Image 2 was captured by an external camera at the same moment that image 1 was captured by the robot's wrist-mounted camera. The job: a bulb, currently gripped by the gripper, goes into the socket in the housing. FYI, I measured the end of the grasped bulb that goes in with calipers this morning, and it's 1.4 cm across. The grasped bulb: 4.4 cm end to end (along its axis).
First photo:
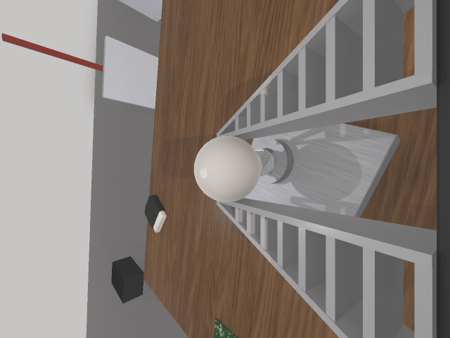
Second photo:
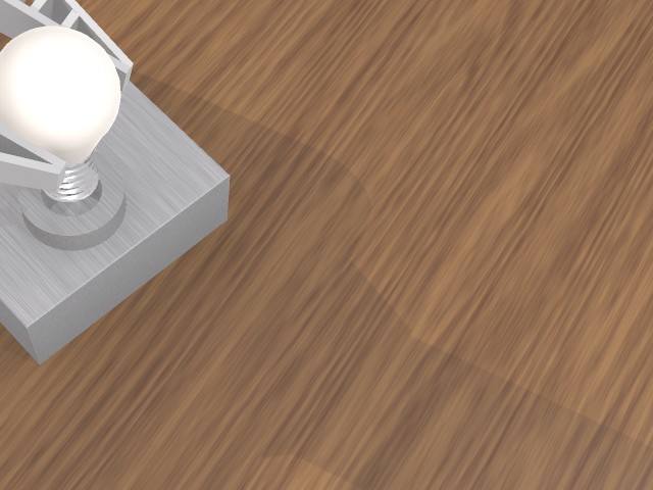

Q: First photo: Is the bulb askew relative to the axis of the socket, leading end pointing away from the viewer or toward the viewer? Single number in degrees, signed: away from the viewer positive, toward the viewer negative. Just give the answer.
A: 4.0

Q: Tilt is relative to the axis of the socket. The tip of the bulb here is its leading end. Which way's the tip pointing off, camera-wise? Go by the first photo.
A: Away from the camera.

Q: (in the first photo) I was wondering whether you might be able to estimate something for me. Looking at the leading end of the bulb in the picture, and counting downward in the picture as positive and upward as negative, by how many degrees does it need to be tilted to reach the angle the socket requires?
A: +6.3°

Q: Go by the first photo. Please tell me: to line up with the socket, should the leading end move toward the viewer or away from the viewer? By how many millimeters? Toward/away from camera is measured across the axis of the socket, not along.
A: 0.5 mm away

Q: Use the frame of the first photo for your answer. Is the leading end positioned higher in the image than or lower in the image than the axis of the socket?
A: lower

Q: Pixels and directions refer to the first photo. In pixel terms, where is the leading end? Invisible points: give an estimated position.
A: (263, 162)

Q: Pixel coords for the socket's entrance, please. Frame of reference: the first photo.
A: (265, 161)

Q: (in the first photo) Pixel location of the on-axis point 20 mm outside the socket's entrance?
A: (242, 160)

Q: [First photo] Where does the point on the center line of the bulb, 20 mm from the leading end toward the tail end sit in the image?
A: (242, 166)

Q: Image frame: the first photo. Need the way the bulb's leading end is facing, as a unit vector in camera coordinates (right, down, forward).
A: [0.65, -0.12, 0.75]

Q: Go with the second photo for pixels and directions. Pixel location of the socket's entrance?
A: (71, 190)

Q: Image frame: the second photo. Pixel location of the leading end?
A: (70, 181)

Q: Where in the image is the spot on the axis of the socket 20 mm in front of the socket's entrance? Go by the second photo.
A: (62, 144)

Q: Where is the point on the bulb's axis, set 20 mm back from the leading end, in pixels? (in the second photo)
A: (61, 125)

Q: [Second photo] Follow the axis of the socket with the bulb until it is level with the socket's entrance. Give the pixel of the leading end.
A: (71, 187)

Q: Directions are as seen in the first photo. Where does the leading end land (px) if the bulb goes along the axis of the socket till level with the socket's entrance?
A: (266, 162)
